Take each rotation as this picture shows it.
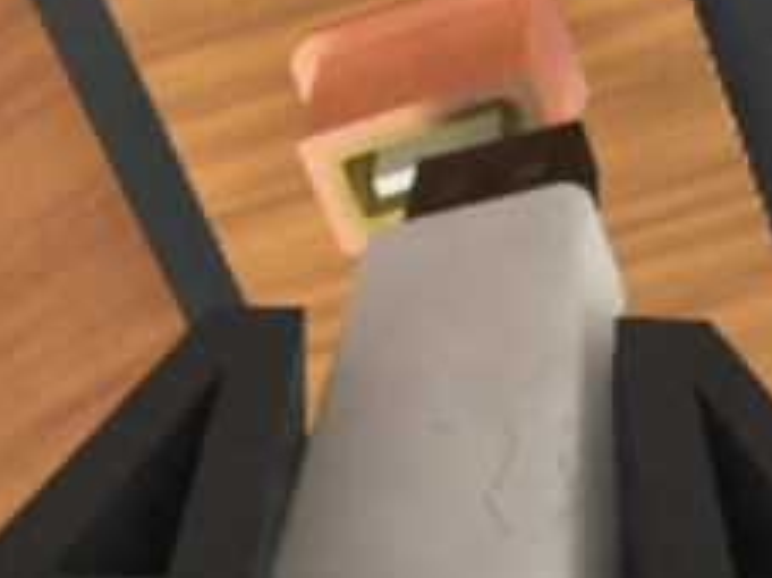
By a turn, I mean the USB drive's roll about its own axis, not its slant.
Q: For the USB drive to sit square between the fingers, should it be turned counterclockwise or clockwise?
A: clockwise
